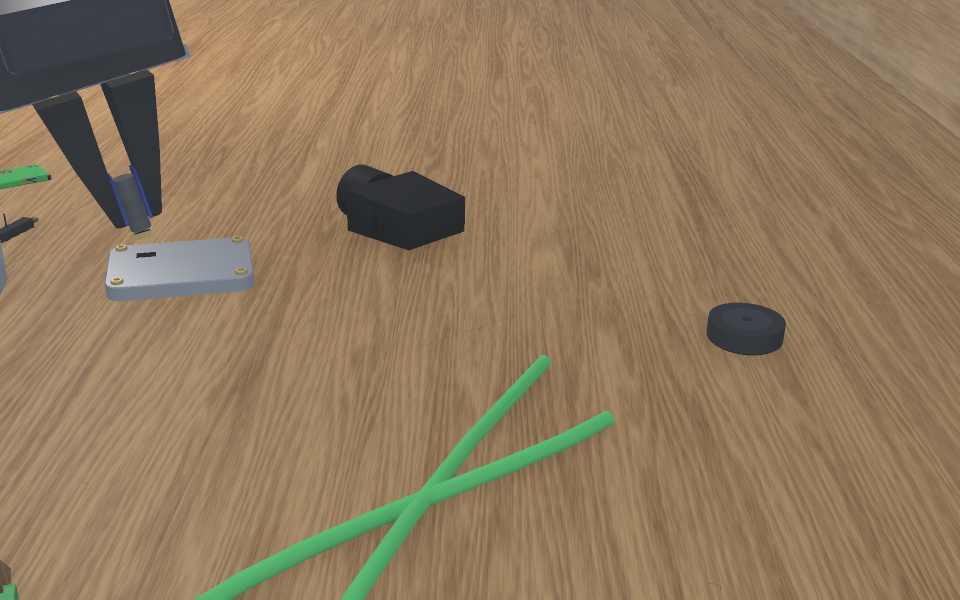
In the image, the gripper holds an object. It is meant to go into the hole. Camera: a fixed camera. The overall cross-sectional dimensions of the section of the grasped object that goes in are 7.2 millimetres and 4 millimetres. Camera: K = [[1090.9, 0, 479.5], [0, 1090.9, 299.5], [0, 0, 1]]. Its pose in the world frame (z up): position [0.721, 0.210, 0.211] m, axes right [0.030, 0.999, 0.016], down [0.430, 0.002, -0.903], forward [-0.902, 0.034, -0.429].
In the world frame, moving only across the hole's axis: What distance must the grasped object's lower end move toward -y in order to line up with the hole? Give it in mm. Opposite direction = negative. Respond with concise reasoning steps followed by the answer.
Move to the right ≈ -0.2 mm, along [-0.28, 0.96, 0.00]
Move further from the camera ≈ -10.7 mm, along [-0.96, -0.28, 0.00]
y: -0.2 × 0.96 + -10.7 × -0.28 = 2.8 mm
Final answer: -2.8
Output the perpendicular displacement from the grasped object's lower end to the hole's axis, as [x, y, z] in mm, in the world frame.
[10.3, 2.8, 0.0]
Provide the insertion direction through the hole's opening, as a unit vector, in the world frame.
[0.00, 0.00, -1.00]
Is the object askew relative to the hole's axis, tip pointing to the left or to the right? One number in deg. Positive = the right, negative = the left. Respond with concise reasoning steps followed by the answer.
Tip at (144, 237)
30 mm back along its center line: (123, 179)
If it were straight, that would be at (137, 177)
The difference has a component of 13.7 px to the left
At about 2.25 px/mm, that's 13.7 / 2.25 = 6.1 mm
Its rear end leans asin(6.1 / 30) = 12° that way, so its tip points to the right
Final answer: 12
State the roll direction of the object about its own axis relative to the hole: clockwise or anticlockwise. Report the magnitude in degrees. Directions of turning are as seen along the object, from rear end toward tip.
Unclear from this view: probably between 21° clockwise and 9° anticlockwise. I'd look again from closer, or from another side.
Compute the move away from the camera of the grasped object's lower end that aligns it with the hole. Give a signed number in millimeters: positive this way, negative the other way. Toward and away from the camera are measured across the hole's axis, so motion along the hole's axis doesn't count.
-10.7
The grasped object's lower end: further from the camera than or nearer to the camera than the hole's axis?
Further
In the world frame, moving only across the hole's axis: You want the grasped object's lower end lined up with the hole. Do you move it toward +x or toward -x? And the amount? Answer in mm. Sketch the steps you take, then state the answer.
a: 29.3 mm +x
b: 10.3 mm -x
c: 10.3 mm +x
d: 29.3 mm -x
Move to the right ≈ -0.2 mm, along [-0.28, 0.96, 0.00]
Move further from the camera ≈ -10.7 mm, along [-0.96, -0.28, 0.00]
x: -0.2 × -0.28 + -10.7 × -0.96 = 10.3 mm
Final answer: c
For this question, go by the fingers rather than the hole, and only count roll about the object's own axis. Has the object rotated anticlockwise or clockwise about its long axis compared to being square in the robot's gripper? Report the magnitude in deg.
Unclear from this view: probably between 15° clockwise and 15° anticlockwise. A closer look or another angle would help.
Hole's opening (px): (146, 254)
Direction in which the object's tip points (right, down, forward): [0.18, 0.87, 0.46]
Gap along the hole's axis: 4.7 mm
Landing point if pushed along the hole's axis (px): (145, 246)
